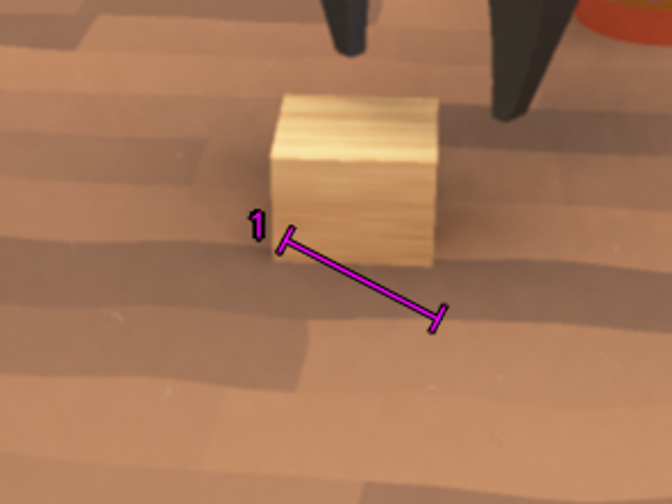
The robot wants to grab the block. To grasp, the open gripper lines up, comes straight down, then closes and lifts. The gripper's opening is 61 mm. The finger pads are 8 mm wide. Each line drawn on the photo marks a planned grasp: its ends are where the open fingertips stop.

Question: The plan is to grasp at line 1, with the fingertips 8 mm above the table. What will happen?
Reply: A finger hits the block on the way in.
